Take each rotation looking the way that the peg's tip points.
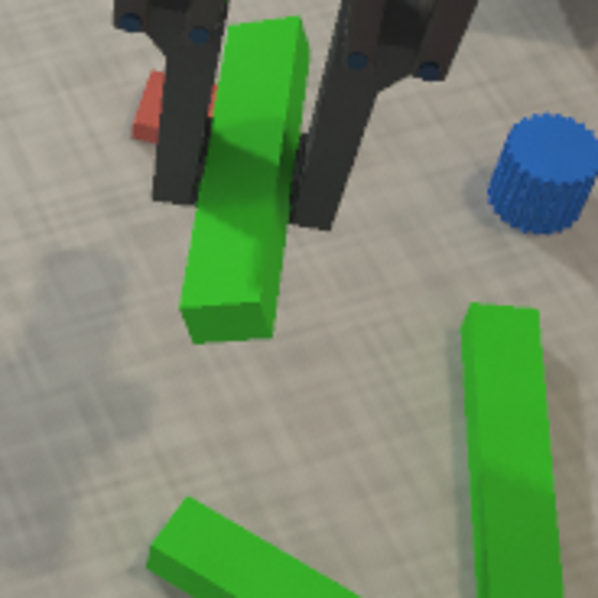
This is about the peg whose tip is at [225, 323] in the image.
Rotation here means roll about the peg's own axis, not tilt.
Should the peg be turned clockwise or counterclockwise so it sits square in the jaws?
counterclockwise
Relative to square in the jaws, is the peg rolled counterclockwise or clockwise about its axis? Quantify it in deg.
clockwise, 23°
